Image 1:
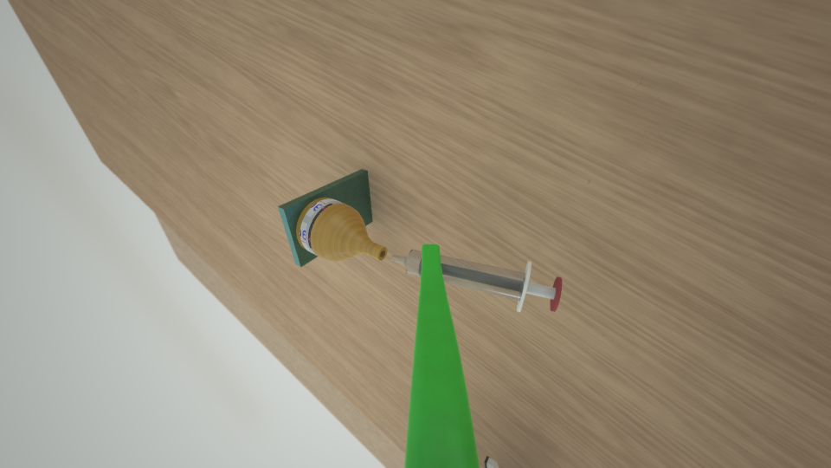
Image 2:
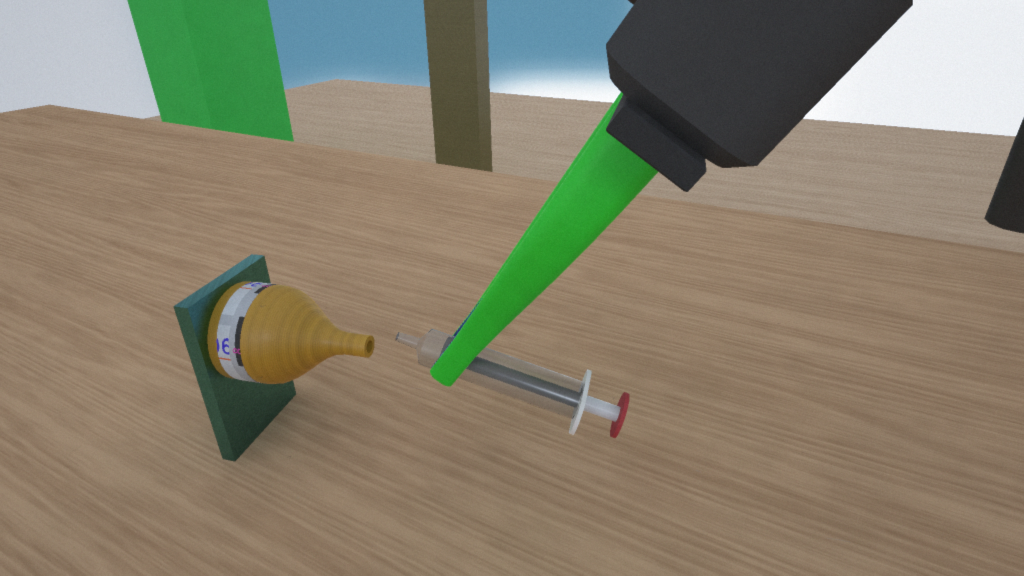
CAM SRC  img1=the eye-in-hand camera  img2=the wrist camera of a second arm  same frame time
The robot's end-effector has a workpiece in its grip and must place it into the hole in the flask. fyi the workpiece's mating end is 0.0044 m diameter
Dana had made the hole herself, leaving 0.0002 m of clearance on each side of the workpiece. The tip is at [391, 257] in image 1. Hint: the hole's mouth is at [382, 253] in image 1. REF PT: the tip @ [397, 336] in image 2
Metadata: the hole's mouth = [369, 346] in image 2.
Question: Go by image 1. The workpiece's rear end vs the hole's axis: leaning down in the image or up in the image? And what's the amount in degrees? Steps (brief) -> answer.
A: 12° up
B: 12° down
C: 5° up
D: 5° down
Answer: Tip at [391, 257]
50 mm back along its center line: [479, 277]
If it were straight, that would be at [470, 294]
The difference has a component of 20.3 px up in the image
At about 1.98 px/mm, that's 20.3 / 1.98 = 10.3 mm
Its rear end leans asin(10.3 / 50) = 12° that way, so its tip points down in the image
Answer: A

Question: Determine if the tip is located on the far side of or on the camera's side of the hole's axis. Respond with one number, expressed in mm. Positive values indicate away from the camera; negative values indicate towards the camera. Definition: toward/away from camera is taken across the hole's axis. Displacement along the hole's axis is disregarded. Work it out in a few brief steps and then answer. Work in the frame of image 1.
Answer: Image 1: tip at [391, 257], hole at [382, 253]
Image 2: tip at [397, 336], hole at [369, 346]
Let g be the gap along the axis, d the offset away from image 1's camera, and s the offset downward in image 1
s ≈ -0.3 mm
In image 1 it looks 5.4 mm out along the axis: 0.84 g + 0.54 d = 5.4
In image 2 it looks -5.1 mm across the axis (down is positive): 0.98 d - 0.19 s = -5.1
Solving: g = 9.8 mm, d = -5.3 mm
Answer: -5.3

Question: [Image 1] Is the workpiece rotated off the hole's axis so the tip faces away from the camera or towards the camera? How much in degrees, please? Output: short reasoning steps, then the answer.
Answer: If it were straight, the workpiece would be seen about 59° from end-on
It's seen about 69° from end-on
Its rear end leans 69 - 59 = 10° away from the camera, so its tip points towards the camera
Answer: Towards, 10°
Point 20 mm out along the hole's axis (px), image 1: [409, 266]
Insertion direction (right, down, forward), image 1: [-0.82, -0.34, 0.46]
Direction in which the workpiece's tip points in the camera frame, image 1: [-0.94, -0.19, 0.27]
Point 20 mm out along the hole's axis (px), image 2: [419, 353]
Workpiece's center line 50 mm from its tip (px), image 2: [523, 380]
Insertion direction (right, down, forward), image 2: [-0.97, -0.10, 0.22]
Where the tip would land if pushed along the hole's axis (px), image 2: [373, 333]
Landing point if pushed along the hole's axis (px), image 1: [378, 251]

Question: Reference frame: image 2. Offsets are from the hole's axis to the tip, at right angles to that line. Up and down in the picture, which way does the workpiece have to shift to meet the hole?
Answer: Down

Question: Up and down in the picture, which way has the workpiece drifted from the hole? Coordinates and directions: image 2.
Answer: Up
